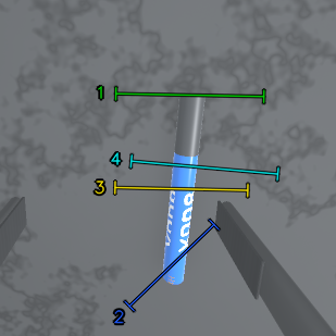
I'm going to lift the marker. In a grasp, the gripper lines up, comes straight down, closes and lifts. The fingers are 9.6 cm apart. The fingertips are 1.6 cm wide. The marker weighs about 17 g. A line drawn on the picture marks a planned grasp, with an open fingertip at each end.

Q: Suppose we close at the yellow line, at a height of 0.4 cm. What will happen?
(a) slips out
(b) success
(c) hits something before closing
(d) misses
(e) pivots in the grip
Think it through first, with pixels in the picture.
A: Open fingertips: [115, 187] and [247, 190]
Way in: clear.
The fingers overlap it by 1.2 cm from their tips.
Width at the pads: 1.5 cm
Once gripped, the pads press on it head-on.
Weight: about 17 g
Center of mass: [181, 192], 0.1 cm horizontally from the middle of where it's gripped
The pads can hold that.
Answer: b
